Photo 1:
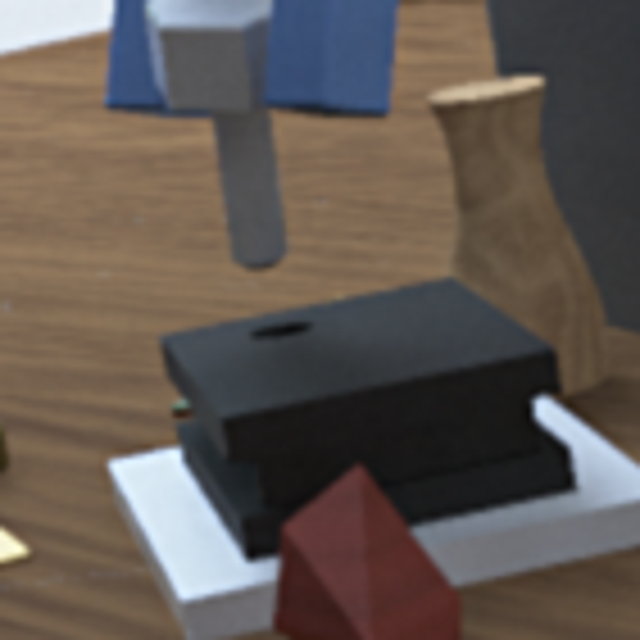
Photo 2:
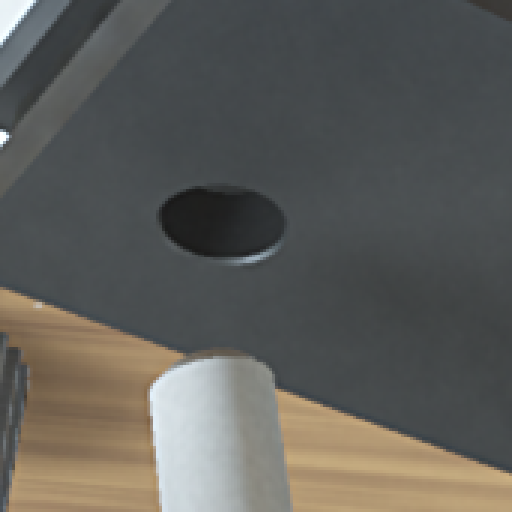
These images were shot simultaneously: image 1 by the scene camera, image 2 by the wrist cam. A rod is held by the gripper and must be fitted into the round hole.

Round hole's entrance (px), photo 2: (222, 225)
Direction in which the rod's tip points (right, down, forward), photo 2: [-0.16, -0.73, 0.66]
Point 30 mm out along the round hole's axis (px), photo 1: (244, 122)
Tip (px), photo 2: (210, 369)
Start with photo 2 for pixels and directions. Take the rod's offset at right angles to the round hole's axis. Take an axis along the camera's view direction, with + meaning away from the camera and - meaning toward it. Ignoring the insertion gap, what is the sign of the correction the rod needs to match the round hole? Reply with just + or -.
-
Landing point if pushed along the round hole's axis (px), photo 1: (273, 333)
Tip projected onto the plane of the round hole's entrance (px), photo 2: (221, 237)
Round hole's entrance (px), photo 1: (281, 330)
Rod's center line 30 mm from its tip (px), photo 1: (233, 59)
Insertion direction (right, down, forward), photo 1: [0.15, 0.97, 0.21]
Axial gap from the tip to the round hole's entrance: 10.4 mm
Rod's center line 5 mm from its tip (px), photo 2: (219, 442)
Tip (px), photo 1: (260, 261)
